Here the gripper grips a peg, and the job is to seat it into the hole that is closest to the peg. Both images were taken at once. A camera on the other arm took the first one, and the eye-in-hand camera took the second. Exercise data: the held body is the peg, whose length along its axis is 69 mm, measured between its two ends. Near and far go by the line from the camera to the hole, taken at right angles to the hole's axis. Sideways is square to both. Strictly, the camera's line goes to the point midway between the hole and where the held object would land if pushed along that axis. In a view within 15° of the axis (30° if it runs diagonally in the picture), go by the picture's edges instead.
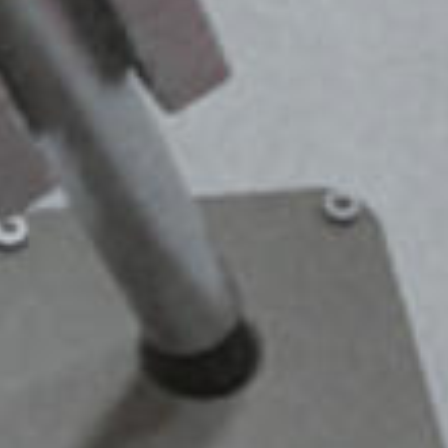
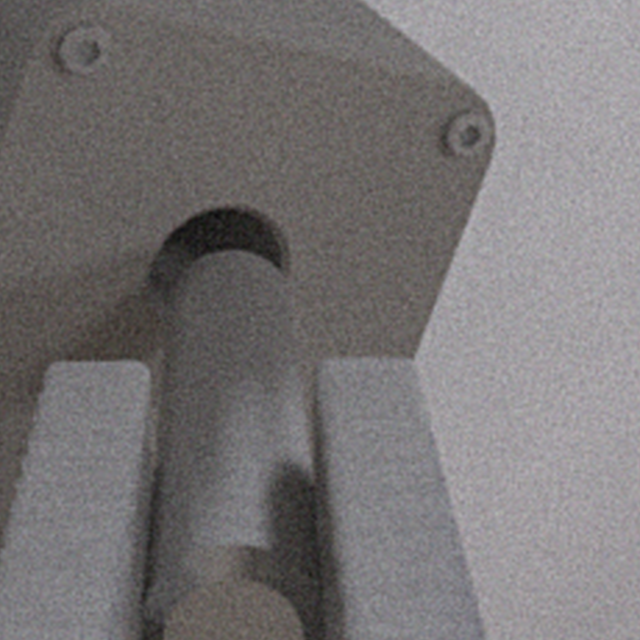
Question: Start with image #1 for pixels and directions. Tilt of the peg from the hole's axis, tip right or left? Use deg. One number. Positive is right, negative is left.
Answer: 21.1
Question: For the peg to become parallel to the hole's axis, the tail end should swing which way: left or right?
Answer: right
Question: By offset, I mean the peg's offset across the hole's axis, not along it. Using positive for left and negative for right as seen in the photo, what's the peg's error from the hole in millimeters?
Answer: +0.9 mm
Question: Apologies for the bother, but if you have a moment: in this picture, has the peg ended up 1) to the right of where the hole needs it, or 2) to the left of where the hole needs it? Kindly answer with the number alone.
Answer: 2
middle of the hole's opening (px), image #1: (199,349)
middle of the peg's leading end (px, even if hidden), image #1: (195,319)
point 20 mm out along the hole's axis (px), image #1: (209,254)
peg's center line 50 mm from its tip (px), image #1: (58,66)
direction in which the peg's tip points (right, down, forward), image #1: [0.41, 0.57, 0.71]
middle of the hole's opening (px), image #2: (218,276)
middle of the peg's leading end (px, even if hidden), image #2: (231,304)
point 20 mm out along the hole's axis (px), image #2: (282,363)
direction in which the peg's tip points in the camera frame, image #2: [-0.04, -0.21, 0.98]
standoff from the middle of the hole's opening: 6.9 mm
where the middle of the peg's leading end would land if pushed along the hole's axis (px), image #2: (210,276)
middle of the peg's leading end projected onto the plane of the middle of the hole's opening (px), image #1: (192,350)
